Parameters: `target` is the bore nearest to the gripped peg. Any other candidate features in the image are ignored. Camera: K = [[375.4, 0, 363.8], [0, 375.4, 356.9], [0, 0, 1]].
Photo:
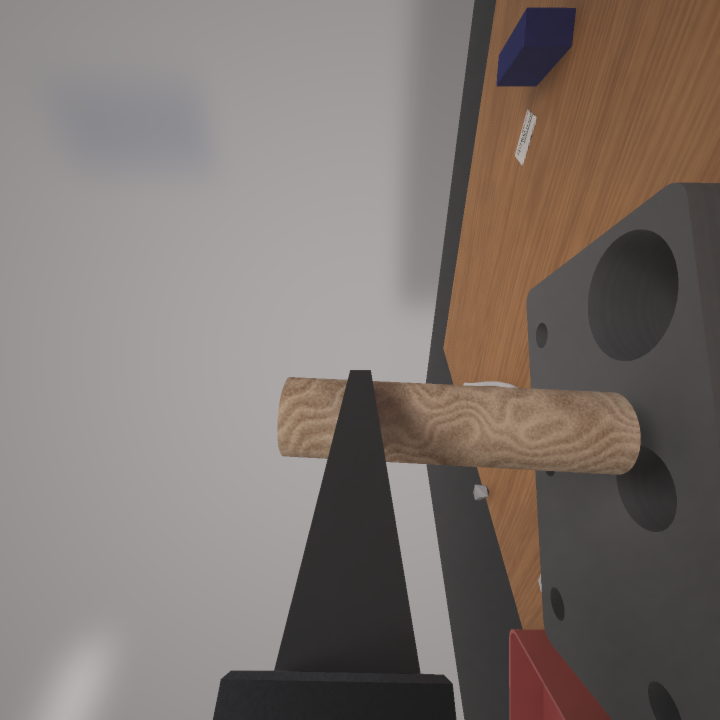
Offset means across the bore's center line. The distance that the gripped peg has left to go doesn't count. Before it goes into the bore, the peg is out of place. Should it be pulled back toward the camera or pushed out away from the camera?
Pushed out
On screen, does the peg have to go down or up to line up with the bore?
Down
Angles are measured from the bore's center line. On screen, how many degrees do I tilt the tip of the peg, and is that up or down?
2°, up
